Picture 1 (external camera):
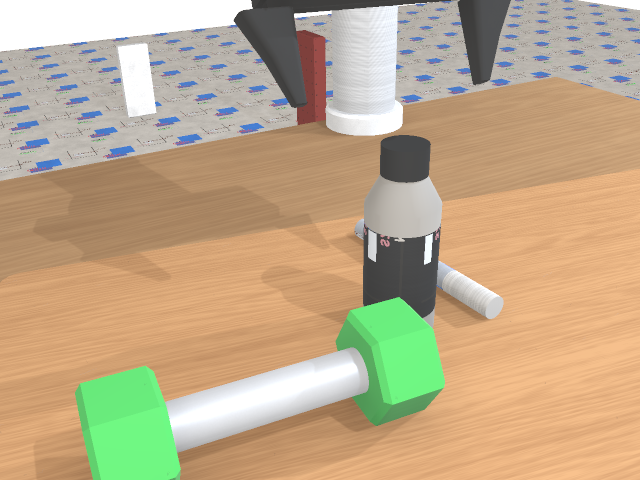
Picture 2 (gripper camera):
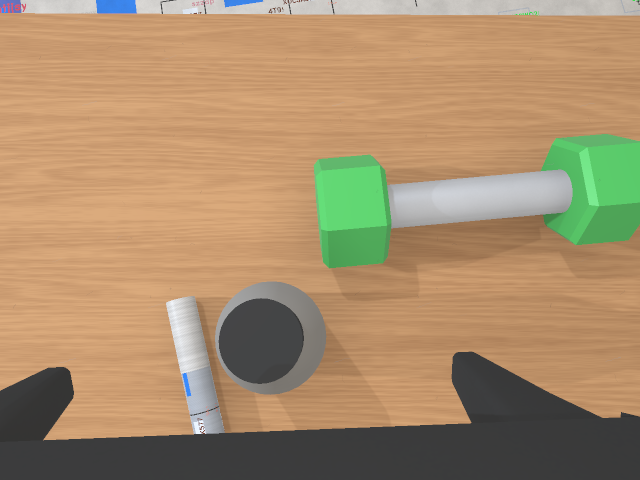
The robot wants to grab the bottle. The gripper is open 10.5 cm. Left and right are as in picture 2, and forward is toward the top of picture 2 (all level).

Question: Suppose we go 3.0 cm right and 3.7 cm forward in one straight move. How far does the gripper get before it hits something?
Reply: All the way
